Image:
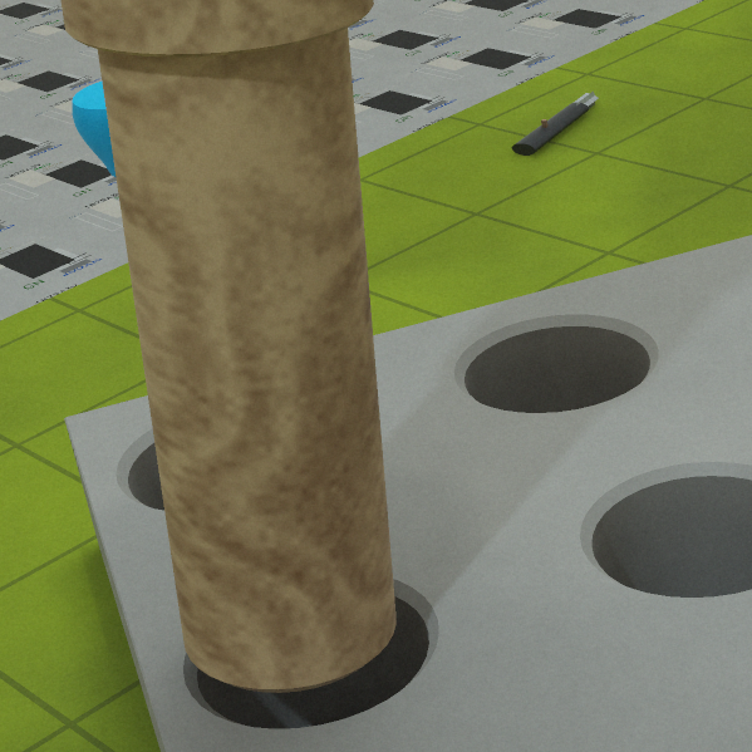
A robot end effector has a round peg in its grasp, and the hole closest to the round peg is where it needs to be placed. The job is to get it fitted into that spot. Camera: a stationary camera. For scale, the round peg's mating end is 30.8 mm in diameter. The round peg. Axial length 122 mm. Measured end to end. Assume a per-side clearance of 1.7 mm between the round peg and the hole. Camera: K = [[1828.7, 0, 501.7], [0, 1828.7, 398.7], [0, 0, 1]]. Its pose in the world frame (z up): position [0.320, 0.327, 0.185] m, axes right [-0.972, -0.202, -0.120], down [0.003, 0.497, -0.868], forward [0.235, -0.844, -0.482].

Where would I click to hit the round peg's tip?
(291, 638)
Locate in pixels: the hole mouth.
(311, 645)
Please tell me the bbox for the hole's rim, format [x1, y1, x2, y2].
[195, 577, 427, 720]
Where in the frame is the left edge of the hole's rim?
(195, 671)
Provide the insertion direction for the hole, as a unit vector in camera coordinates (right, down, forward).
[0.12, 0.87, 0.48]
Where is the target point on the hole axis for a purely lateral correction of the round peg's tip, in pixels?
(309, 637)
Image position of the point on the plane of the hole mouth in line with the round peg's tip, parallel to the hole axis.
(293, 645)
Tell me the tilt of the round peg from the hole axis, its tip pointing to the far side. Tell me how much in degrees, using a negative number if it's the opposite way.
-1
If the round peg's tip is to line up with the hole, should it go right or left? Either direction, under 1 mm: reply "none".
Right
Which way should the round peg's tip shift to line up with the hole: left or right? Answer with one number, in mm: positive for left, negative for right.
-2.5
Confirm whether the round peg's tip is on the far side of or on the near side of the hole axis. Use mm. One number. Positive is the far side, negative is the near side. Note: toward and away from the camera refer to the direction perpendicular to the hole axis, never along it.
1.0
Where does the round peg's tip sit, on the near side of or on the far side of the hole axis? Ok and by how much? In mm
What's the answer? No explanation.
Far side, 1.0 mm
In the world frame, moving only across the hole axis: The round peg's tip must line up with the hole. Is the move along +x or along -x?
-x
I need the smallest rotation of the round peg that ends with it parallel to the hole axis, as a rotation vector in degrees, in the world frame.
[-3, 4, 0]
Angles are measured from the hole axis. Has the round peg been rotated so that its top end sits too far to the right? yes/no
yes
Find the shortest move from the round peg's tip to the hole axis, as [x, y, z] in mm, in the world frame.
[-2.7, -0.1, 0.0]
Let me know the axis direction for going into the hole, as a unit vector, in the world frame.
[0.00, 0.00, -1.00]
